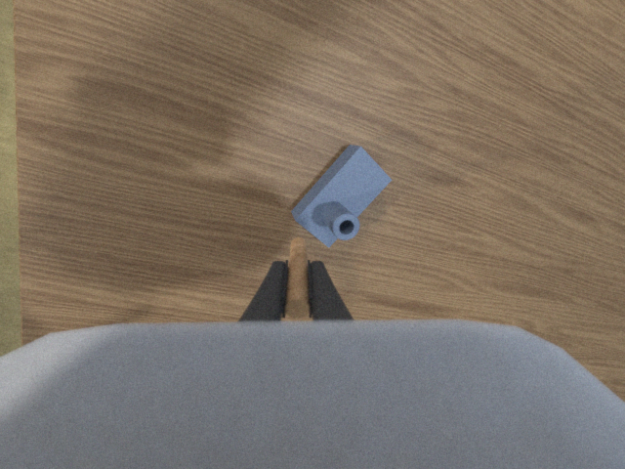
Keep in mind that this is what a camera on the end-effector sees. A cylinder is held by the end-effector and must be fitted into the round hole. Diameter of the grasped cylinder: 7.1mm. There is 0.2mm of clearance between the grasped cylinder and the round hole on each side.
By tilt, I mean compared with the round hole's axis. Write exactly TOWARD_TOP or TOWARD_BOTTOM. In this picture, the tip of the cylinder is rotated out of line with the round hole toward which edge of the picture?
TOWARD_TOP
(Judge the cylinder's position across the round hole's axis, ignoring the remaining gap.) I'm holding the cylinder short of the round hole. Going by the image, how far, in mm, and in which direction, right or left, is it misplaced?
23.8 mm, left
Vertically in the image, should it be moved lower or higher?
Higher
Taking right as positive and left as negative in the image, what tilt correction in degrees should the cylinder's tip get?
-9°
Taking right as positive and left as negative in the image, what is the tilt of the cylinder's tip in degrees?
9°
